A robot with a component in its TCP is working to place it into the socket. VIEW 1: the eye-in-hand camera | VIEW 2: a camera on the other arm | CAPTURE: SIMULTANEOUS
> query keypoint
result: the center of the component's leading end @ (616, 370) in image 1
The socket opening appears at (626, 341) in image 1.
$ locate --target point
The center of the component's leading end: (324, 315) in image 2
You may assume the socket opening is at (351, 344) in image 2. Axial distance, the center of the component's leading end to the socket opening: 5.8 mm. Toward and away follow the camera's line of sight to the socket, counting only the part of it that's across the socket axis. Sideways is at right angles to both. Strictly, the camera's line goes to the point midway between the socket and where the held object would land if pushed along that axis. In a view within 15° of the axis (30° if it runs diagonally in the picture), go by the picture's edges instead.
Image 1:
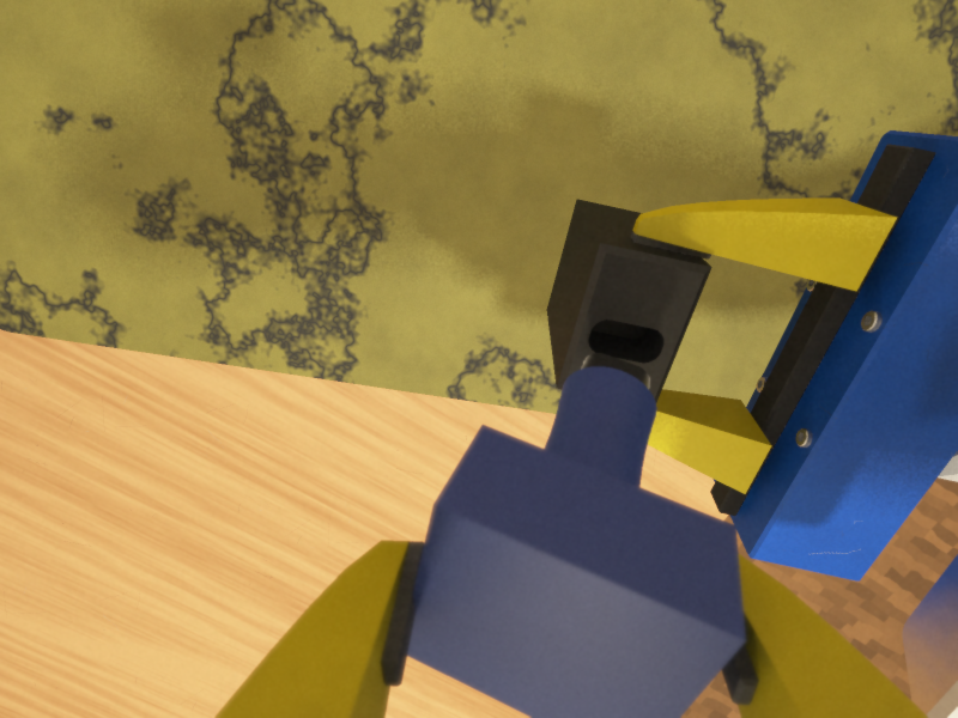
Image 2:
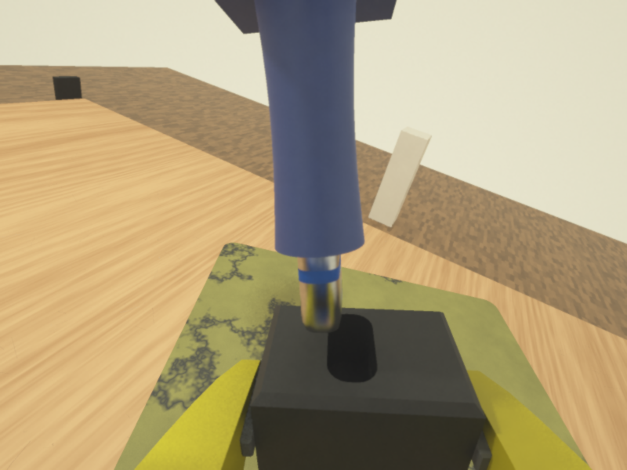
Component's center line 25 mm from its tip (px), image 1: (601, 425)
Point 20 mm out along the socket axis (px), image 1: (642, 379)
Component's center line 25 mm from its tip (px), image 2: (316, 193)
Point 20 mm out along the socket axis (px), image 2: (356, 262)
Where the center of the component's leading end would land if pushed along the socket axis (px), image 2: (323, 337)
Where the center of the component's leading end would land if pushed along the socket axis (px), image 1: (612, 360)

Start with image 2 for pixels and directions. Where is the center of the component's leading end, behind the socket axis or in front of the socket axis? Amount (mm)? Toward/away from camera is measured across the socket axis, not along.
1.5 mm behind

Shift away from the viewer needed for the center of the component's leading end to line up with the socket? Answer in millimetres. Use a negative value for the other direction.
-1.5

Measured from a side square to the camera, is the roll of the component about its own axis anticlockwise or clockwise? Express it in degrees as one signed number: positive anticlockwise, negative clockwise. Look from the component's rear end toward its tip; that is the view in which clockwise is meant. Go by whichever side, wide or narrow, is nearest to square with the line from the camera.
-6

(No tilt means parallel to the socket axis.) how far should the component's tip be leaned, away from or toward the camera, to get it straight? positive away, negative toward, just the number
+15°

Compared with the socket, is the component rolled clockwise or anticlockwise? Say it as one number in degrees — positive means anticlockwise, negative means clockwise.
-2

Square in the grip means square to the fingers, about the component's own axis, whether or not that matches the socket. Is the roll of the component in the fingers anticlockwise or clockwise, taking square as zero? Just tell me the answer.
Clockwise

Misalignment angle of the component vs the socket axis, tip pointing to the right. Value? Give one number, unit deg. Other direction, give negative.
5

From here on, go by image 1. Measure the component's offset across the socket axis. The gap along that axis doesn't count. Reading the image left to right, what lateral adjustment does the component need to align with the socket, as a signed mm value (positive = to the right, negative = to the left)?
+4.7 mm

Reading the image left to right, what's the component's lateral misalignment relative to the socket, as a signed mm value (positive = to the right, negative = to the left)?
-4.7 mm

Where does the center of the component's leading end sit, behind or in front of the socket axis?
Behind
